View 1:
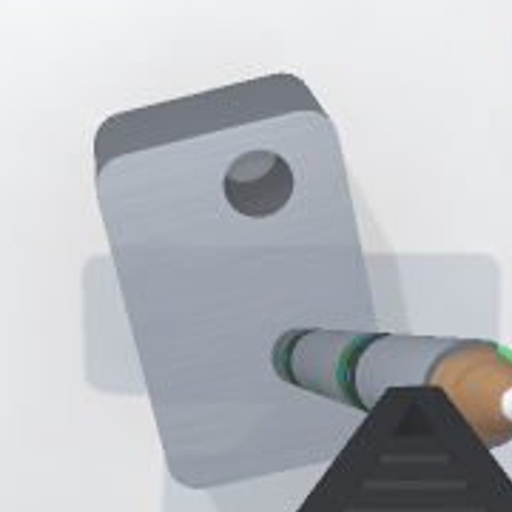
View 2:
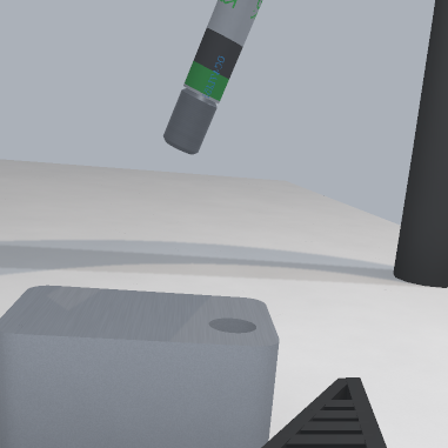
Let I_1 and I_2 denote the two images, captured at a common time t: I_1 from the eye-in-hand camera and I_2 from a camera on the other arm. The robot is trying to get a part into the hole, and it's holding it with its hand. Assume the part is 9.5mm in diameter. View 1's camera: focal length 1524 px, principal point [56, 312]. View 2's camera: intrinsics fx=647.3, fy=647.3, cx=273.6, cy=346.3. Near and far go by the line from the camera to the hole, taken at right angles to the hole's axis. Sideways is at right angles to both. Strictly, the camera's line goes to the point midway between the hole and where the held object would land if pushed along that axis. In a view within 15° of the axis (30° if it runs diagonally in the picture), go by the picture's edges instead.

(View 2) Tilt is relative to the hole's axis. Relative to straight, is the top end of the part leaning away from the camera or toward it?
It leans 3 degrees toward the camera.
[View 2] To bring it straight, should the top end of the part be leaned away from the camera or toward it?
Lean it 3 degrees away from the camera.
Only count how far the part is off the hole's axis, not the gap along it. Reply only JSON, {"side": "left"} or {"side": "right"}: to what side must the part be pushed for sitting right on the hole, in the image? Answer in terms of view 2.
{"side": "right"}
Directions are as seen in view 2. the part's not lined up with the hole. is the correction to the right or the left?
to the right
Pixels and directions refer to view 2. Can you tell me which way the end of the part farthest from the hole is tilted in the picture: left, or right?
Right
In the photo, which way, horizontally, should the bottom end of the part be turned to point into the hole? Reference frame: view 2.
Right
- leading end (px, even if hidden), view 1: [299, 356]
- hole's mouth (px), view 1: [258, 183]
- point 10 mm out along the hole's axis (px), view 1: [264, 198]
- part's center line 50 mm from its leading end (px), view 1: [347, 366]
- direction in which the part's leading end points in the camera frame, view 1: [0.03, 0.00, 1.00]
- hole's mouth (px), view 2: [232, 325]
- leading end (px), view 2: [179, 147]
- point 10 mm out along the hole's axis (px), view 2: [235, 290]
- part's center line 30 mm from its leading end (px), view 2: [228, 29]
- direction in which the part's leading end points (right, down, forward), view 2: [-0.44, 0.84, 0.32]
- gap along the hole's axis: 45.5 mm
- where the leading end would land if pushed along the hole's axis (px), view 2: [171, 319]
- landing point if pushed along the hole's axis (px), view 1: [267, 268]
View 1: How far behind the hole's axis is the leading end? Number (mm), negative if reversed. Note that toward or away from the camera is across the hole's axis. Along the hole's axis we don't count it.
16.5
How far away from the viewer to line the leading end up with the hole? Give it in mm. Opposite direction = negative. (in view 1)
-16.5
